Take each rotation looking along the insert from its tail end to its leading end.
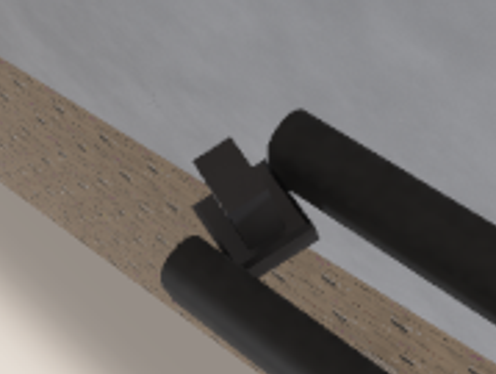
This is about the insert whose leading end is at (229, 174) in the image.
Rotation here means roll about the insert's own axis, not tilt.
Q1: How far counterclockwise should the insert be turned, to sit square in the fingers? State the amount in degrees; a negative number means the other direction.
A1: -20

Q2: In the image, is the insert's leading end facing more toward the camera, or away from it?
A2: toward
